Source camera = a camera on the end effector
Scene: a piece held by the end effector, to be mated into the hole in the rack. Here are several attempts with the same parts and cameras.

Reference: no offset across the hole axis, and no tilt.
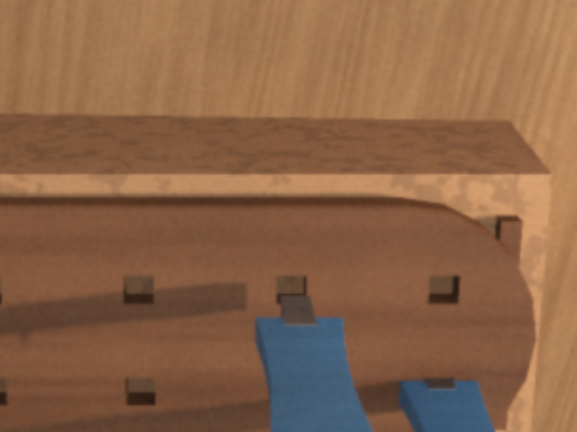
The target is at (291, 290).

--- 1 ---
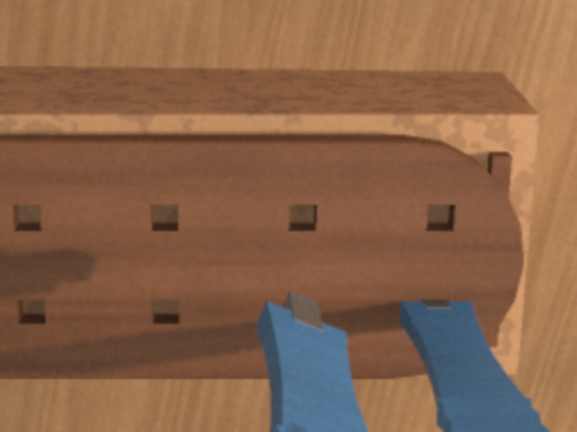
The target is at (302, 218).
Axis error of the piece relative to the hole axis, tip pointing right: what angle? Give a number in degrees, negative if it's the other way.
0
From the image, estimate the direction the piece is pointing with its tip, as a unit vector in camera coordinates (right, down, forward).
[0.00, -0.30, 0.95]

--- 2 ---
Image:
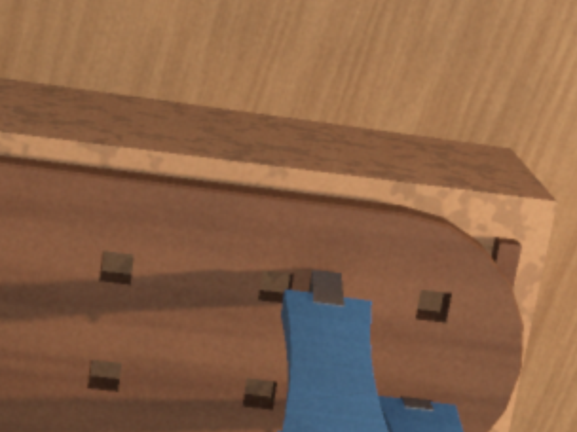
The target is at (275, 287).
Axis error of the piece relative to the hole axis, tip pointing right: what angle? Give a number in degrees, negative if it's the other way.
5
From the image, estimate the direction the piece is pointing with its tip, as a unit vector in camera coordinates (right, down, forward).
[0.06, -0.36, 0.93]

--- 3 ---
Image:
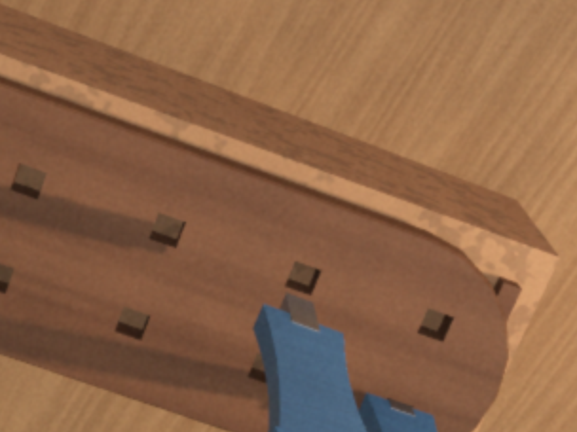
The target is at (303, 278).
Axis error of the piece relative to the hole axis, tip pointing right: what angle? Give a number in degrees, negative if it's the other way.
0
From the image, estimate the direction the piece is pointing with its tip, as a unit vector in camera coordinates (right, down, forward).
[0.00, -0.30, 0.95]

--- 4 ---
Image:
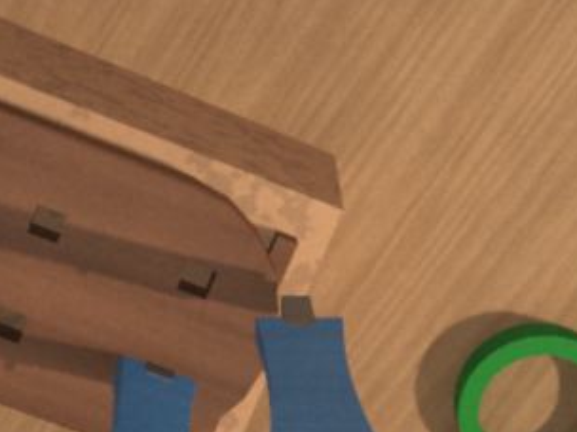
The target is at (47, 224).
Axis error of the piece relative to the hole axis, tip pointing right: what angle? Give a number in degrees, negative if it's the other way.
0
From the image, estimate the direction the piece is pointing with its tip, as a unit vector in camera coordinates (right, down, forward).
[0.00, -0.30, 0.95]

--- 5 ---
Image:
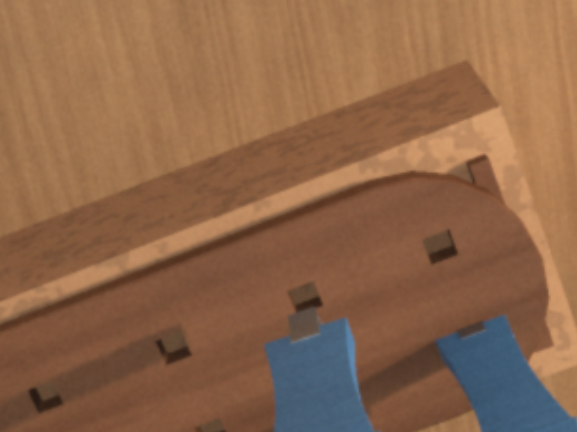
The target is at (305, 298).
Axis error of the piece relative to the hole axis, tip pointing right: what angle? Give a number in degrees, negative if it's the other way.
1
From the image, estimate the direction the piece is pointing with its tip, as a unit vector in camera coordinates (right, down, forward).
[0.03, -0.27, 0.96]

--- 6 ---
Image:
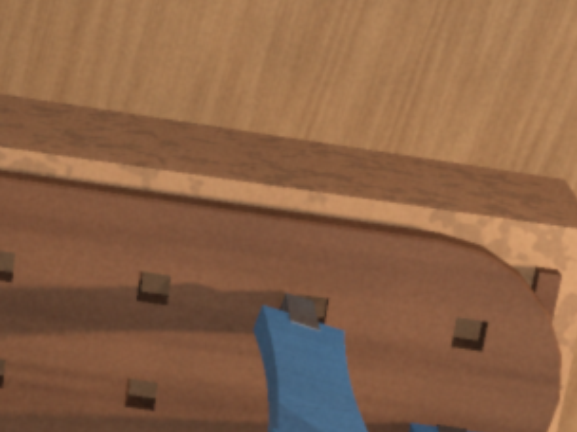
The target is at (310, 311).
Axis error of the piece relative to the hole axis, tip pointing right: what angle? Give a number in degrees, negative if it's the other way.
-5
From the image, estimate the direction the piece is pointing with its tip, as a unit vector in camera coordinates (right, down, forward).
[0.00, -0.30, 0.95]

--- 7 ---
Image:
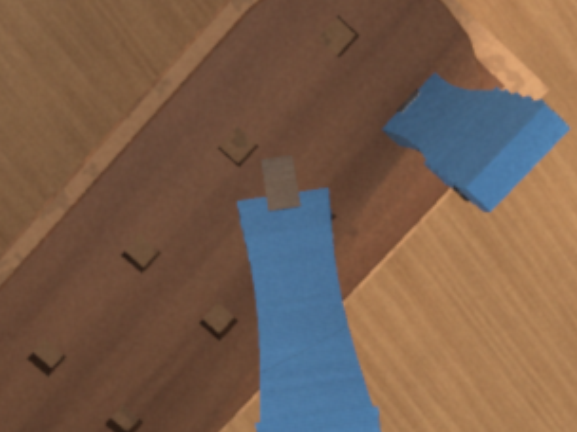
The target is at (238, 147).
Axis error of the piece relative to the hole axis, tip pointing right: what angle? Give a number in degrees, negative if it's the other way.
-2
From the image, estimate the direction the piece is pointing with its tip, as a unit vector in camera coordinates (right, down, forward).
[-0.04, -0.62, 0.78]
